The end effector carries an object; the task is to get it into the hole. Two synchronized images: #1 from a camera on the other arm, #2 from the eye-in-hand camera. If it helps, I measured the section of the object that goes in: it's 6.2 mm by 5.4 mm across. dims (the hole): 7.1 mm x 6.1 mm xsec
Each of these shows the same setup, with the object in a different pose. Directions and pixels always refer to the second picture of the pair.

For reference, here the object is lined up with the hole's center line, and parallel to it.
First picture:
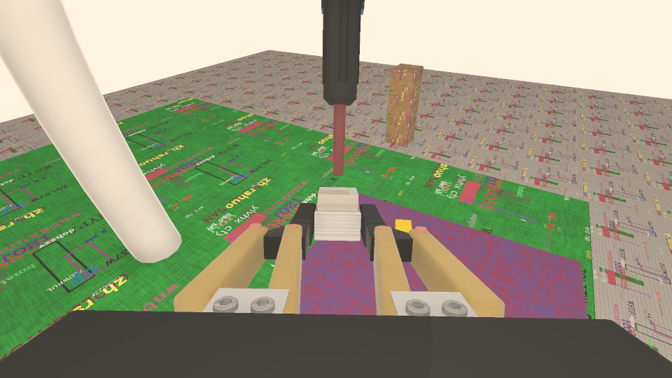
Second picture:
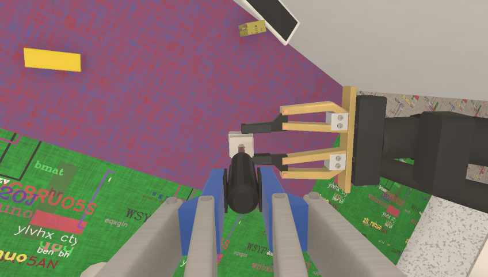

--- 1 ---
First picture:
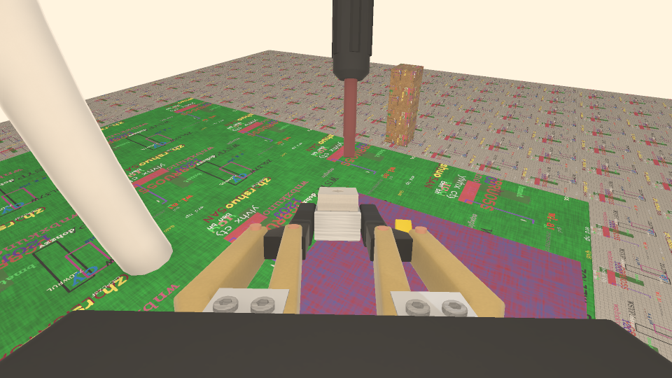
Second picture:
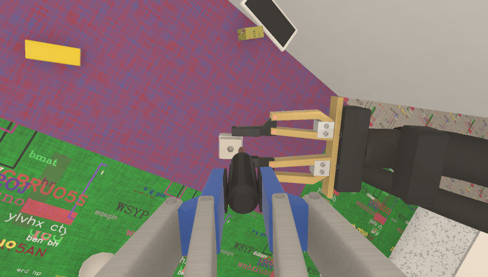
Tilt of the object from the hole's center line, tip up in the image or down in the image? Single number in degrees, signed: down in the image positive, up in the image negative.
-0.1
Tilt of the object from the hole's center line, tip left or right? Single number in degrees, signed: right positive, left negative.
0.0
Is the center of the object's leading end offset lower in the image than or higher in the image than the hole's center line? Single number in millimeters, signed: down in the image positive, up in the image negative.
-4.6
